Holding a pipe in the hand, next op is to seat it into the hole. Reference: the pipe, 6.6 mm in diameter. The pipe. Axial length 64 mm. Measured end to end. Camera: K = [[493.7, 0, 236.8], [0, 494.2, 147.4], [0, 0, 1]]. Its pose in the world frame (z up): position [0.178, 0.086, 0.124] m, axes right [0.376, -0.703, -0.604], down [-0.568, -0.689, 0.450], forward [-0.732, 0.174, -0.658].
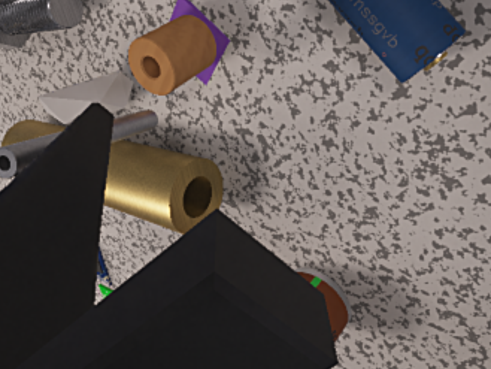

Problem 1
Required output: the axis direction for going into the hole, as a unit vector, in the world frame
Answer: [0.00, 0.07, -1.00]
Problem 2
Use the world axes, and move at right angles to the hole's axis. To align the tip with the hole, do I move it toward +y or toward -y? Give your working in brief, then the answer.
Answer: Move toward the bottom of the picture ≈ -13.6 mm, along [-0.41, -0.91, -0.07]
Move away from the viewer ≈ -3.5 mm, along [-0.91, 0.41, 0.03]
y: -13.6 × -0.91 + -3.5 × 0.41 = 10.9 mm
Answer: +y
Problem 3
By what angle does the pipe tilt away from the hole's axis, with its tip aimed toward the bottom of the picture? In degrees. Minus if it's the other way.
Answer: 10
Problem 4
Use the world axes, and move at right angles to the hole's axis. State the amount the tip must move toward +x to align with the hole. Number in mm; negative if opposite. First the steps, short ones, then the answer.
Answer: Move toward the bottom of the picture ≈ -13.6 mm, along [-0.41, -0.91, -0.07]
Move away from the viewer ≈ -3.5 mm, along [-0.91, 0.41, 0.03]
x: -13.6 × -0.41 + -3.5 × -0.91 = 8.8 mm
Answer: 8.8
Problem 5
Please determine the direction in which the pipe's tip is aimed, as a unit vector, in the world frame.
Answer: [-0.47, 0.09, -0.88]
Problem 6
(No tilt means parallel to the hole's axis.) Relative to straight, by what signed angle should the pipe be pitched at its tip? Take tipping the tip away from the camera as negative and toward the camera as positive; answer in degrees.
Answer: +27°
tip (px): (148, 119)
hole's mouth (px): (150, 67)
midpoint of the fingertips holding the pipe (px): (82, 131)
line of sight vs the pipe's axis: 28°
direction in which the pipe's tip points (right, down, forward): [0.29, -0.19, 0.94]
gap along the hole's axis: 9.4 mm
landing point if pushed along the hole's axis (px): (167, 106)
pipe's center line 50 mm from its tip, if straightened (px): (17, 209)
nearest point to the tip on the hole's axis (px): (130, 79)
